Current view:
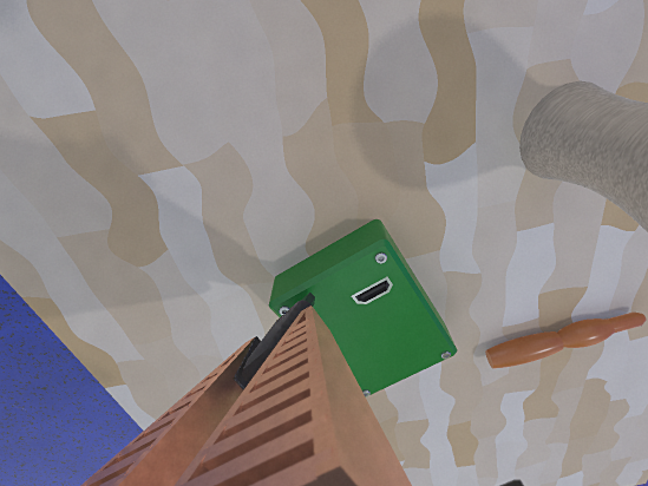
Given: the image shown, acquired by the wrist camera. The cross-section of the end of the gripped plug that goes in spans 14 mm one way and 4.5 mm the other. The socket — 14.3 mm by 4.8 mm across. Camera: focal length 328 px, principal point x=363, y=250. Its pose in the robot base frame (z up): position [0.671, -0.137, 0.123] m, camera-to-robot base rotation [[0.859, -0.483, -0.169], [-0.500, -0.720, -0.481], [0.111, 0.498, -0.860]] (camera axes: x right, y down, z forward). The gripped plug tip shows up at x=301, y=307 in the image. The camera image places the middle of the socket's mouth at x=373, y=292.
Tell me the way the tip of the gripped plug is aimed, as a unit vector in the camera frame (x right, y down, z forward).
[0.08, -0.25, 0.97]

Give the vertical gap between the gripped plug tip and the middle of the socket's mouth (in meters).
0.004 m

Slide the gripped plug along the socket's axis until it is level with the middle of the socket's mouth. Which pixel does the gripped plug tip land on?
x=302, y=300

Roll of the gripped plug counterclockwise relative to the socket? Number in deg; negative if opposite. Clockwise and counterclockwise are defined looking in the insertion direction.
12

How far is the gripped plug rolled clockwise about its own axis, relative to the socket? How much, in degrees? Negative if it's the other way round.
-12

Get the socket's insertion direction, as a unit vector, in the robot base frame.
[0.00, 0.00, -1.00]

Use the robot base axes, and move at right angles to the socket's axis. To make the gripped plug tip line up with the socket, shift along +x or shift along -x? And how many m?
+x, 0.025 m

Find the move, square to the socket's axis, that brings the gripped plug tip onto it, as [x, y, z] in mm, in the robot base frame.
[25.2, -12.6, 0.0]

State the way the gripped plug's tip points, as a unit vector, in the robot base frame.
[0.03, -0.33, -0.94]

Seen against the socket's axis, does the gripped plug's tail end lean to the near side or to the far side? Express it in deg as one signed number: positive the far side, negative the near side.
-16

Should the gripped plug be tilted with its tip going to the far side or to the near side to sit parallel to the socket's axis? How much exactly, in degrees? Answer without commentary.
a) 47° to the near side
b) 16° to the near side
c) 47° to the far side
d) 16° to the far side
b

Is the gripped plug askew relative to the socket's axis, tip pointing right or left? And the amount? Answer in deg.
right, 11°

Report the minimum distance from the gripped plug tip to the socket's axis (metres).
0.028 m
